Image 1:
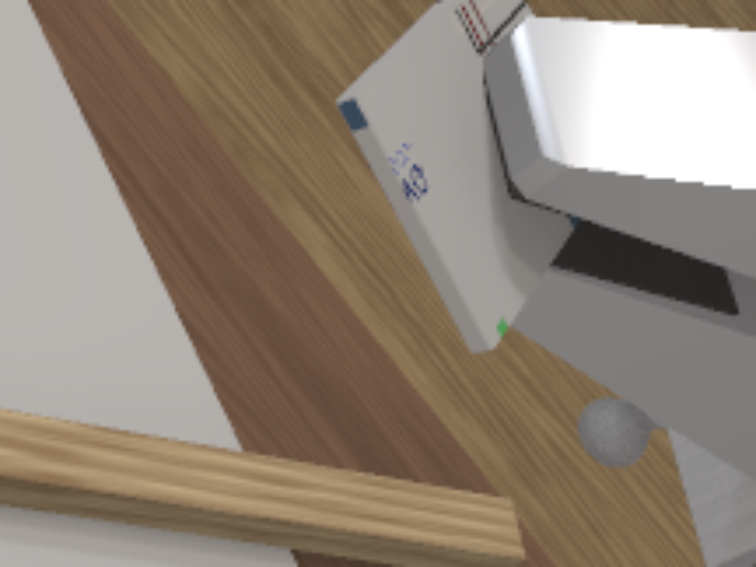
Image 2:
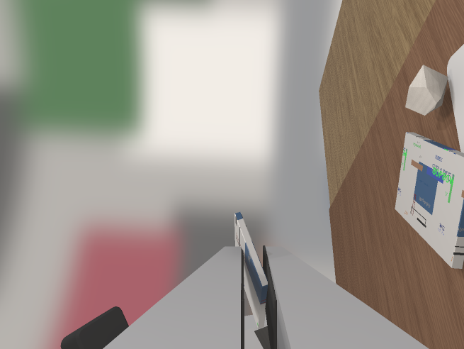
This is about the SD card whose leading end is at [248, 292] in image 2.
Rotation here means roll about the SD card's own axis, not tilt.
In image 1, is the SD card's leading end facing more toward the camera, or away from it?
Toward

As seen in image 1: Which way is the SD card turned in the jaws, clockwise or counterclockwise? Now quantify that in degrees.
Clockwise, 18.5 deg

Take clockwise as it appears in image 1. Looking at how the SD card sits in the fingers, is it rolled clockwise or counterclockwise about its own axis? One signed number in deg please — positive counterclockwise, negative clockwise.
-18.5

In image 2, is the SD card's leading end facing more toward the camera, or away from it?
Away
